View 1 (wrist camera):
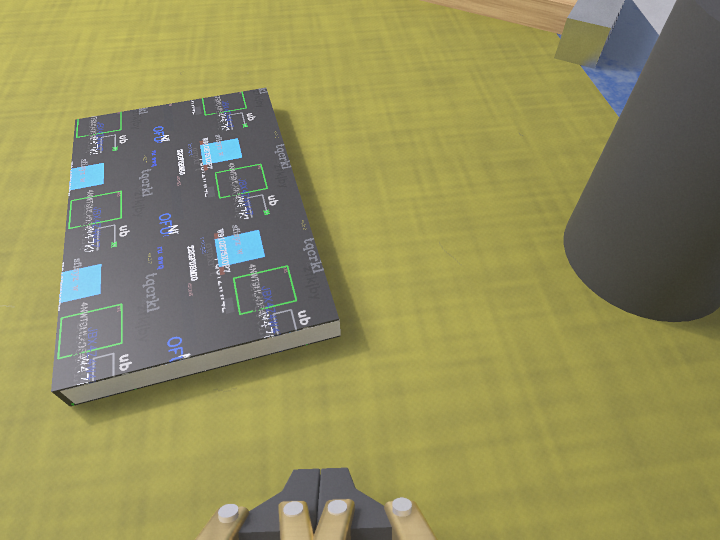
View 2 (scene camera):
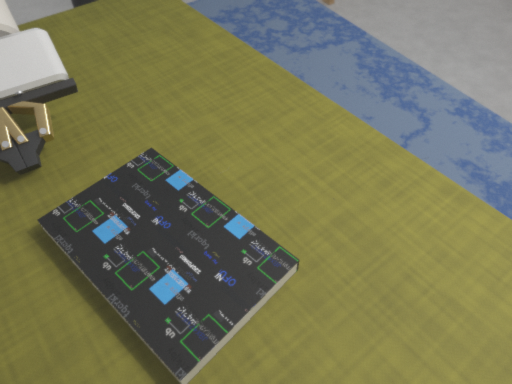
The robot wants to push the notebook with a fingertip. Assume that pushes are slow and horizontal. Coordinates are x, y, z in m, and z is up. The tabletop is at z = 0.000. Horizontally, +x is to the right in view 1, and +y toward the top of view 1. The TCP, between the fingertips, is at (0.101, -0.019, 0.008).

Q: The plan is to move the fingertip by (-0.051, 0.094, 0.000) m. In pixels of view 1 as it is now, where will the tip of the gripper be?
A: (203, 236)

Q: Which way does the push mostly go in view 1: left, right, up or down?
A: up

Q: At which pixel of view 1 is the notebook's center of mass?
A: (189, 212)

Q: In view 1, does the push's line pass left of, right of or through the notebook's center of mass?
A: Through it

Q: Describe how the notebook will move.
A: It slides along with almost no turn.
